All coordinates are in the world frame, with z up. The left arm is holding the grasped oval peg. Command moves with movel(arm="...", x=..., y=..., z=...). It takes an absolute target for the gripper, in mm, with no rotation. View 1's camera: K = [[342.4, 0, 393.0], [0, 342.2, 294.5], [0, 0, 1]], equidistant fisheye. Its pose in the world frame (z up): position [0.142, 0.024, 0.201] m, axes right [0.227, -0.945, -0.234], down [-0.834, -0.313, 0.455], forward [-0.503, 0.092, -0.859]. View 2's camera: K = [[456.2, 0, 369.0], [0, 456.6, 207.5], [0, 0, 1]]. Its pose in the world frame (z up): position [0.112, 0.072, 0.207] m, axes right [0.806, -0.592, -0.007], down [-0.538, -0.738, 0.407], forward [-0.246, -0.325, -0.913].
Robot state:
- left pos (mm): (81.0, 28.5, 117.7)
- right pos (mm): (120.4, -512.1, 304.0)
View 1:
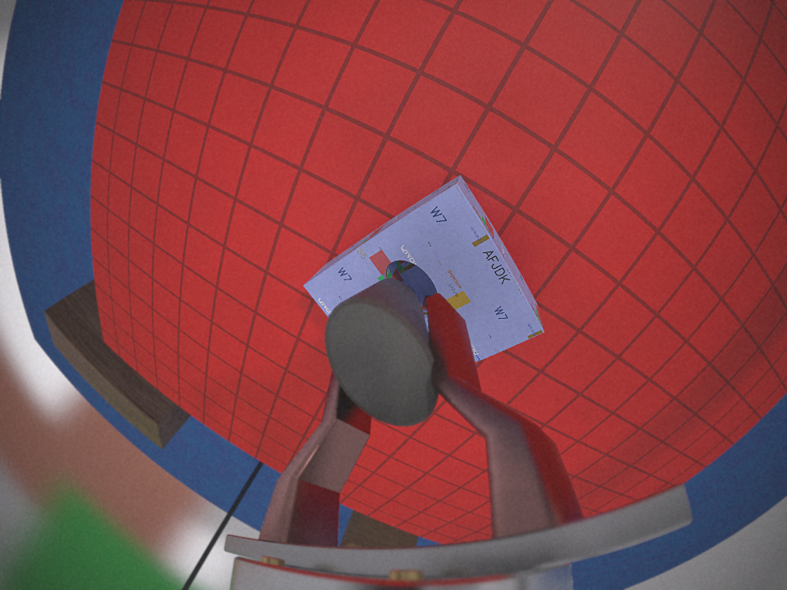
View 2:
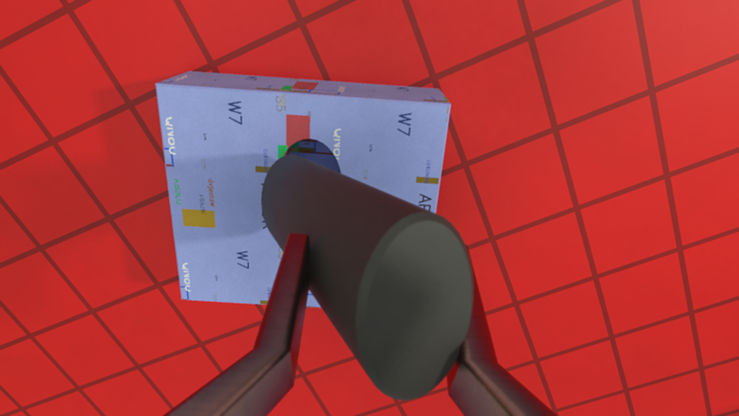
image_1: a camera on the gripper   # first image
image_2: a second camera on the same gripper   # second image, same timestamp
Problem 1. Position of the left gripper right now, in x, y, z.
(81.0, 28.5, 117.7)

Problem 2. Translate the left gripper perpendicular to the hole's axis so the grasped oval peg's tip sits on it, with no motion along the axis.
movel(arm="left", x=84.8, y=25.7, z=117.7)

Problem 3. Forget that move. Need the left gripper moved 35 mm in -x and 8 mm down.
movel(arm="left", x=46.0, y=28.5, z=109.7)
